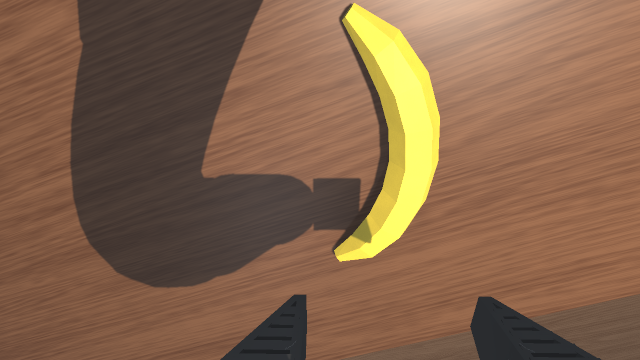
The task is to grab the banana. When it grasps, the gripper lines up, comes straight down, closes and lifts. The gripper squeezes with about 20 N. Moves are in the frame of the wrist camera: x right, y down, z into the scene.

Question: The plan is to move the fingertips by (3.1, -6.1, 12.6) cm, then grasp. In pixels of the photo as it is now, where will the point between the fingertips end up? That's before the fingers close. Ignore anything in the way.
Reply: (400, 165)

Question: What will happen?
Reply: It's held firmly, and lifts cleanly.
